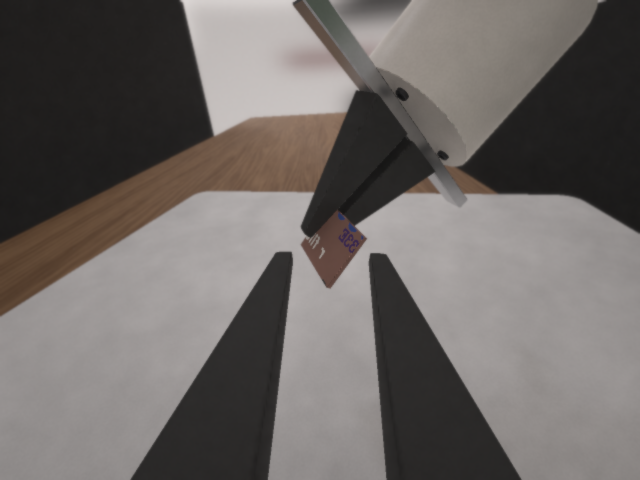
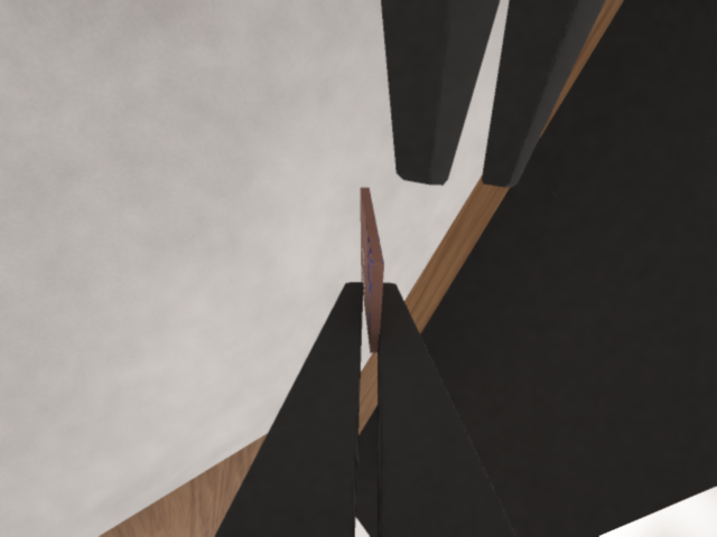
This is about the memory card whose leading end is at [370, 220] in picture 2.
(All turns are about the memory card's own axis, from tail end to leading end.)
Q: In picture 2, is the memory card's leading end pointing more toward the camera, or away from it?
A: Toward

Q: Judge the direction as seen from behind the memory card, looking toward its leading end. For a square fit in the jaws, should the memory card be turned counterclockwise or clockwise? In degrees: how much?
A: Counterclockwise, 7 deg

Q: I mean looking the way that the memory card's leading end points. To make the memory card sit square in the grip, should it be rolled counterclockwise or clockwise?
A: Counterclockwise
